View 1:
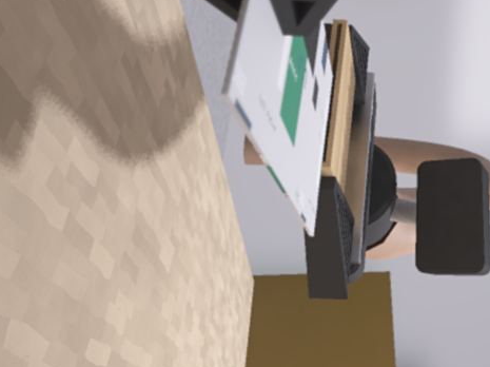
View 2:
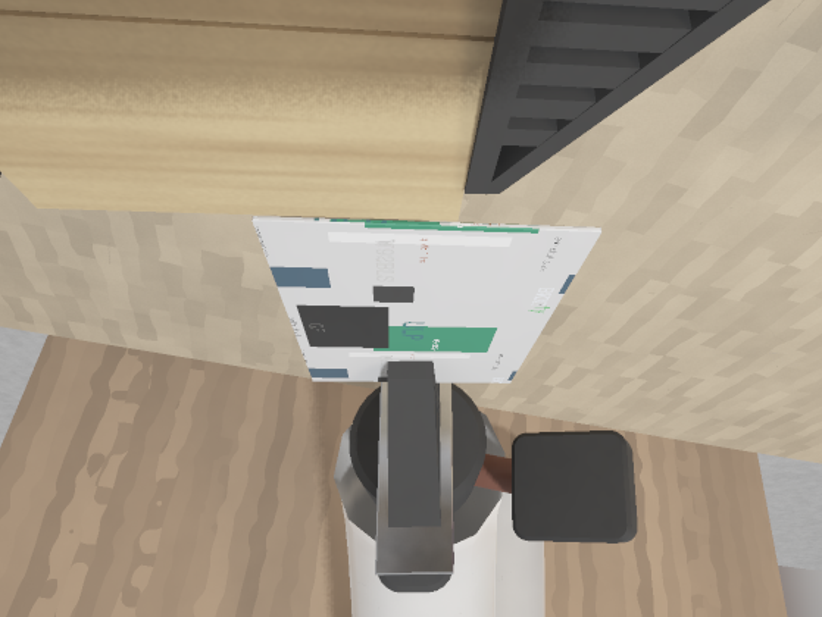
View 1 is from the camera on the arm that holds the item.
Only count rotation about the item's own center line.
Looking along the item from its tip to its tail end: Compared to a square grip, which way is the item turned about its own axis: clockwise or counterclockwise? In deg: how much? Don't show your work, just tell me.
0°
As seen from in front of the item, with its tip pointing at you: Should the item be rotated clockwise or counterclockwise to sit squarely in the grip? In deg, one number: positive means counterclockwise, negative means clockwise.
0
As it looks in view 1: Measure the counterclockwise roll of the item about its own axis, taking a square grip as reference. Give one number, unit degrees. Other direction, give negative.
0
